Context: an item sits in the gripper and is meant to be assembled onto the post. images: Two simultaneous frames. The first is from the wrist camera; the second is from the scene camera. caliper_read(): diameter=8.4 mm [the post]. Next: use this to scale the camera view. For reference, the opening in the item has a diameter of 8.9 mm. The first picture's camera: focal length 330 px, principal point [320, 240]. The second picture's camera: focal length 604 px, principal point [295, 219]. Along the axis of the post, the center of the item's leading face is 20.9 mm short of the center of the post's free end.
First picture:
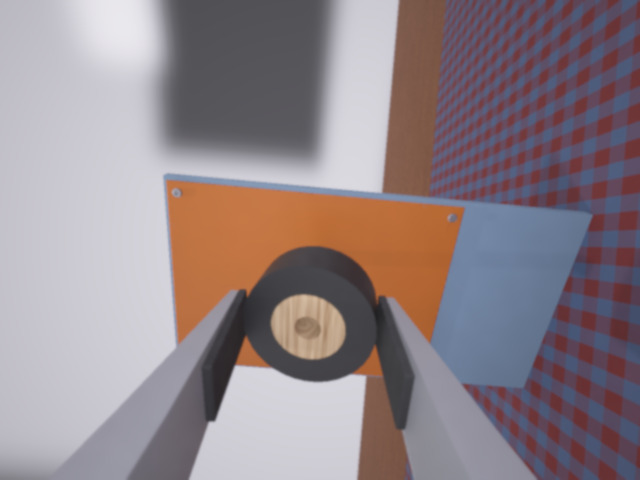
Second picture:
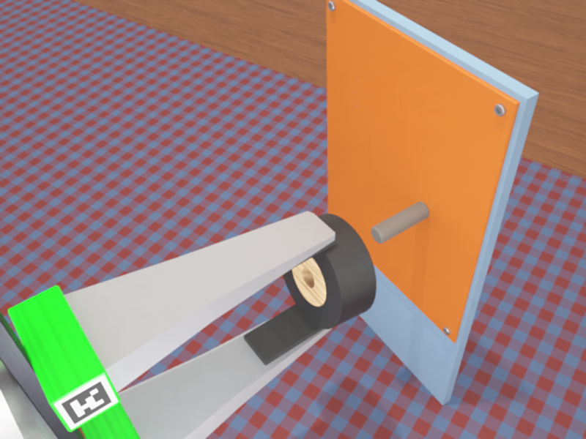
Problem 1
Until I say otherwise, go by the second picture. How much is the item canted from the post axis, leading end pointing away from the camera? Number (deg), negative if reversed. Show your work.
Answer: If it were straight, the item would be seen about 67° from end-on
It's seen about 60° from end-on
Its tail end leans 67 - 60 = 7° towards the camera, so its leading end points away from the camera
Answer: 7
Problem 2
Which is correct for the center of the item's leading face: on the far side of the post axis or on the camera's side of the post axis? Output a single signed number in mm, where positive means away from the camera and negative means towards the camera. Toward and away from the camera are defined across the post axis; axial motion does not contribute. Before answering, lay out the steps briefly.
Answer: The second picture: leading end at [343, 263], post at [375, 235]
The first picture: leading end at [317, 300], post at [316, 282]
Let g be the gap along the axis, d the offset away from the second picture's camera, and s the offset downward in the second picture
s ≈ 3.2 mm
In the second picture it looks 17.6 mm out along the axis: 0.89 g + 0.46 d = 17.6
In the first picture it looks 0.3 mm across the axis (right is positive): 0.79 d + 0.61 s = 0.3
Solving: g = 20.9 mm, d = -2.1 mm
Answer: -2.1
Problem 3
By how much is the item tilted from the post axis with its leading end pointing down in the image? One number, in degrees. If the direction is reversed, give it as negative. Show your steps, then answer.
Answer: Leading end at [343, 263]
10 mm back along its center line: [324, 271]
If it were straight, that would be at [323, 273]
The difference has a component of 2.2 px up in the image
At about 2.41 px/mm, that's 2.2 / 2.41 = 0.9 mm
Its tail end leans asin(0.9 / 10) = 5° that way, so its leading end points down in the image
Answer: 5
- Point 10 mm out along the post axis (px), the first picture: [316, 294]
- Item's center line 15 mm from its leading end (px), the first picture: [309, 322]
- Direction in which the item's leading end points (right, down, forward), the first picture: [0.16, -0.34, 0.93]
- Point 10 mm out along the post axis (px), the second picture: [357, 246]
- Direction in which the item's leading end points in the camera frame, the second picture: [0.83, -0.31, 0.47]
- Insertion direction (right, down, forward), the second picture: [0.83, -0.43, 0.36]
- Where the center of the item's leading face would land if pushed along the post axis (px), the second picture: [381, 241]
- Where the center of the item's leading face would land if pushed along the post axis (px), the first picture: [317, 275]
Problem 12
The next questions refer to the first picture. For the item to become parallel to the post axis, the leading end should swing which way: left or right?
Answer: Left
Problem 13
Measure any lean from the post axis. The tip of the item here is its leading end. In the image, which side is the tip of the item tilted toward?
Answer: Right
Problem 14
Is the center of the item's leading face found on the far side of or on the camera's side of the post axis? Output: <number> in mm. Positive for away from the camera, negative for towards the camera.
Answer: -3.9
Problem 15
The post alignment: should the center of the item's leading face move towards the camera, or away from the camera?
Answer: Away
